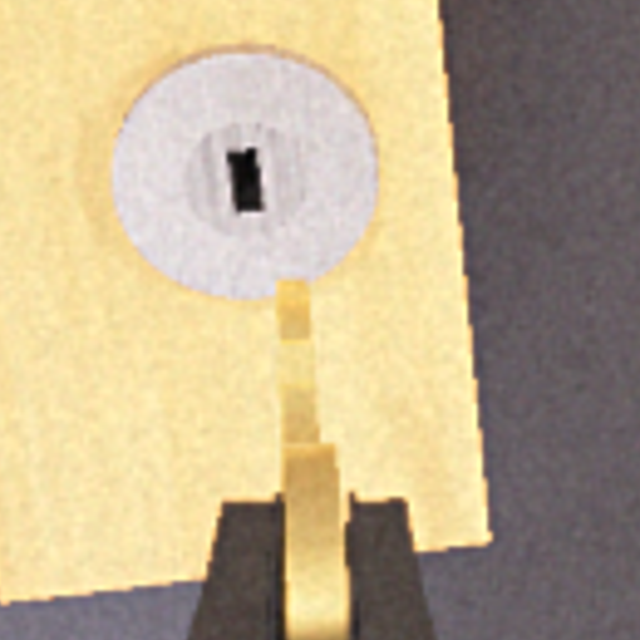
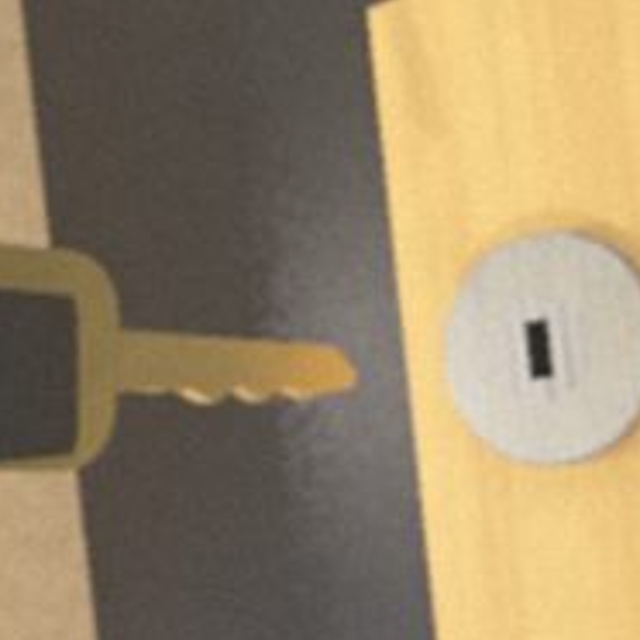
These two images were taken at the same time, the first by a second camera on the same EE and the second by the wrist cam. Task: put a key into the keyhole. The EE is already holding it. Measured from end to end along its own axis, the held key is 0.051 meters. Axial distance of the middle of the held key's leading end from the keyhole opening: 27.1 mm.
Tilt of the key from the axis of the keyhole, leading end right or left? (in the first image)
Left
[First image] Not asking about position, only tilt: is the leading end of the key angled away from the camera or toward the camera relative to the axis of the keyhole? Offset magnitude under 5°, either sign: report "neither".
neither
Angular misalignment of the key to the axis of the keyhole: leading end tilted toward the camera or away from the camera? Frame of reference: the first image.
Toward
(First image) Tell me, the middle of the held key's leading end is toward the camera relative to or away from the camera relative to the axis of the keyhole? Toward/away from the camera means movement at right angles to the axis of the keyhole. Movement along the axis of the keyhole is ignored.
Toward
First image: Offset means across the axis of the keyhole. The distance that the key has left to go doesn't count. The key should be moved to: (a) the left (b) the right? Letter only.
a
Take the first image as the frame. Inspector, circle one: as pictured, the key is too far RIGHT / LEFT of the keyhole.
Right
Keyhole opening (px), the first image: (245, 180)
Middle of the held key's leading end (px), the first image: (292, 287)
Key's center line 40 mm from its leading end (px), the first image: (309, 613)
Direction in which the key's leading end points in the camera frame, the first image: [-0.15, -0.33, 0.93]
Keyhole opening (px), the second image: (539, 349)
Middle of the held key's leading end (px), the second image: (344, 379)
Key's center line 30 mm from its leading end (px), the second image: (114, 365)
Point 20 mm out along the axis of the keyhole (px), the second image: (428, 352)
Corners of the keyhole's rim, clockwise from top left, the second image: (523, 321), (548, 317), (555, 377), (530, 380)
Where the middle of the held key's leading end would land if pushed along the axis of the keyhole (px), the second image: (498, 372)
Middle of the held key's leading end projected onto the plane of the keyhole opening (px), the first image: (299, 157)
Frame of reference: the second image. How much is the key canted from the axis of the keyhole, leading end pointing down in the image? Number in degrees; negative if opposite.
4
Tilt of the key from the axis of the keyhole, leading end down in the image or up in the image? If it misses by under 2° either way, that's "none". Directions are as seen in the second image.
Down
